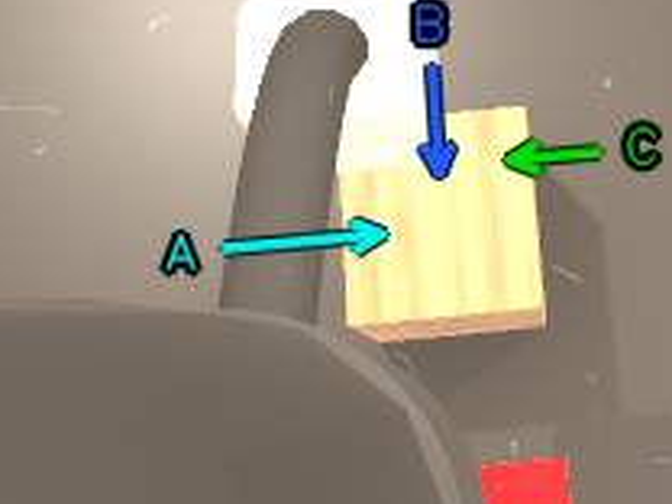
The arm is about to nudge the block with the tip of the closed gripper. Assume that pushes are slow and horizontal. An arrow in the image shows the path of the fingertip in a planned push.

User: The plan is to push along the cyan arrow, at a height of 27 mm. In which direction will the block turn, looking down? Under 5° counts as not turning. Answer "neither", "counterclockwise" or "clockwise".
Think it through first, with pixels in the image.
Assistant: The push goes from (226, 248) to (382, 234).
In the image, it goes mostly right.
The center of mass is at (448, 230).
The push's line passes through the center of mass.
Pushing right, through the center of mass, slides it with almost no turn.
Answer: neither
